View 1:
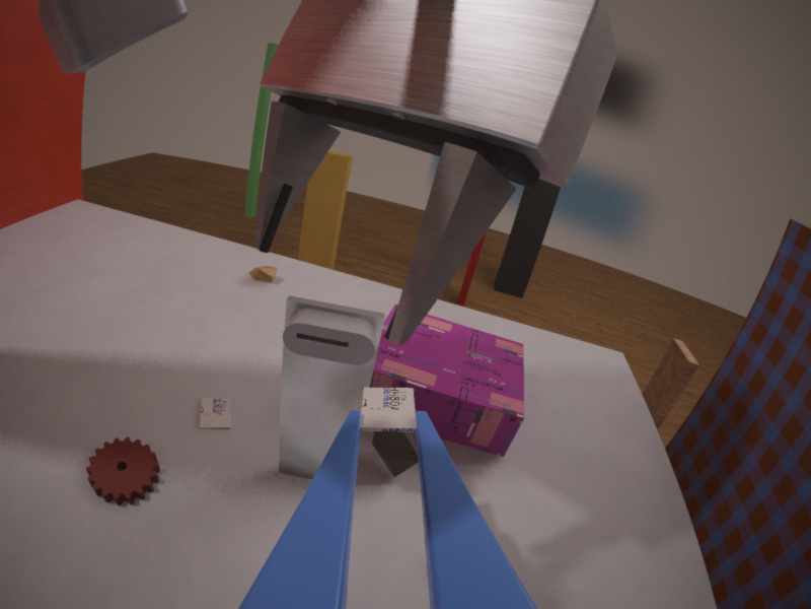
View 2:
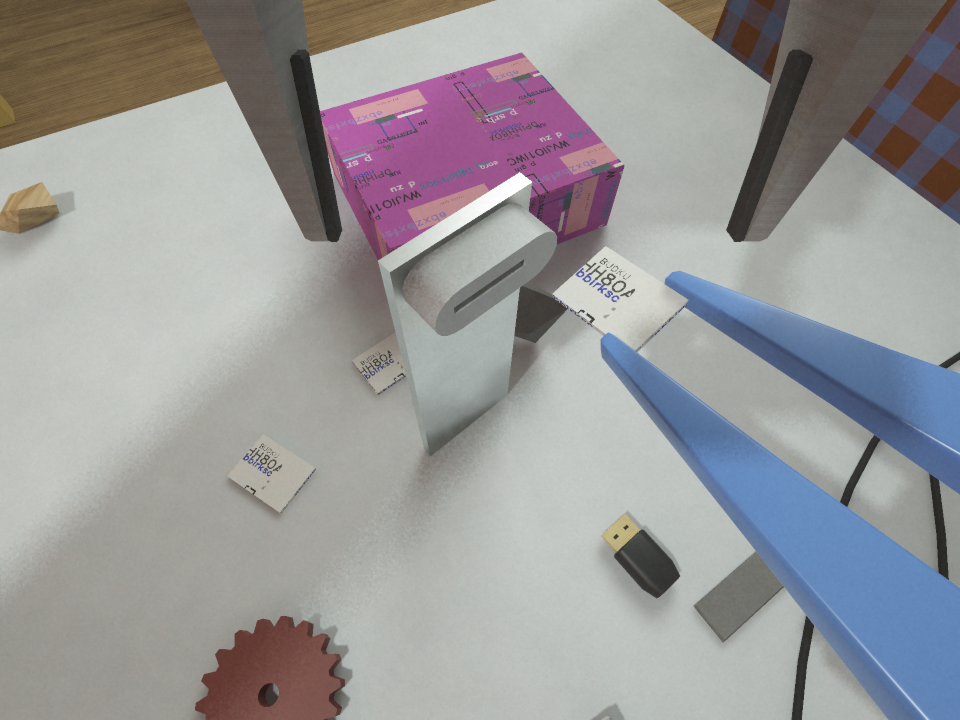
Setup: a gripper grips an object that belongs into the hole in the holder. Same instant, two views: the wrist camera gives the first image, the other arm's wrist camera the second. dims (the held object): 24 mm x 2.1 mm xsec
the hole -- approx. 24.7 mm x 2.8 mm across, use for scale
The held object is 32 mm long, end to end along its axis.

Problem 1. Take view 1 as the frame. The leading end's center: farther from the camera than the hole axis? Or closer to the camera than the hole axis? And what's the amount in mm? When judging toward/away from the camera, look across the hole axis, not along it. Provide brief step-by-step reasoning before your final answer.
View 1: leading end at (388, 389), hole at (322, 340)
View 2: leading end at (579, 271), hole at (490, 286)
Let g be the gap along the axis, d the offset away from view 1's camera, and s the offset to the right in view 1
s ≈ 34.7 mm
In view 1 it looks 13.8 mm out along the axis: 0.57 g + 0.81 d - 0.13 s = 13.8
In view 2 it looks 17.6 mm out along the axis: 0.9 g + 0.4 d + 0.19 s = 17.6
Solving: g = 3.2 mm, d = 20.4 mm
Final answer: 20.4 mm farther
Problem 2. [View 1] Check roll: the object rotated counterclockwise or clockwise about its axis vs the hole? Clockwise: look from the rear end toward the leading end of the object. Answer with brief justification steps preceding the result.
Across its leading end, its midline runs from (363, 388) to (412, 389)
Matched to the hole, that would run from (364, 385) to (412, 393)
So it's rolled about 10° counterclockwise
Final answer: counterclockwise
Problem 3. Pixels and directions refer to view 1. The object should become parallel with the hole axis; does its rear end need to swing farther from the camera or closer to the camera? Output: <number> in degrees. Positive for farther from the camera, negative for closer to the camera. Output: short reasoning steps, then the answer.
If it were straight, the object would be seen about 40° from end-on
It's seen about 33° from end-on
Its rear end leans 40 - 33 = 7° closer to the camera, so its leading end points farther from the camera
Final answer: 7
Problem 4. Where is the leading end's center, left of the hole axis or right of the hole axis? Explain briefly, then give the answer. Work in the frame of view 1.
Leading end at (388, 389), hole at (322, 340)
Gap along the axis ≈ 3.1 mm
Pushed straight in, it lands at (388, 385)
Its miss has a component of 72.4 px right
Scale that way ≈ 2.09 px/mm
Offset = 72.4 / 2.09 = 34.6 mm
Final answer: right
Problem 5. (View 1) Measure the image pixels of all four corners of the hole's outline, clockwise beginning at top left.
(296, 333), (348, 343), (347, 348), (296, 338)
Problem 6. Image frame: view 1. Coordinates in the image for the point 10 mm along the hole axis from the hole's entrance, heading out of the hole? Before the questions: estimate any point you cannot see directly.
(318, 353)
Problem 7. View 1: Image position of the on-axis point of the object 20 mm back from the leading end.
(388, 413)
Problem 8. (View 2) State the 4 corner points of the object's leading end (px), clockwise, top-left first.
(551, 293), (605, 245), (605, 249), (552, 297)
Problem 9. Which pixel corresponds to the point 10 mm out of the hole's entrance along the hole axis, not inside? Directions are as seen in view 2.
(516, 309)
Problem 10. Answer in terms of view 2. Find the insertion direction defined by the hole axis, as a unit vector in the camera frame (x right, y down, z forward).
[-0.65, -0.66, 0.38]
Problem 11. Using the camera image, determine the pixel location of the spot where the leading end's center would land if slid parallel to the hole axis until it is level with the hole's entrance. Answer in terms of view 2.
(572, 265)
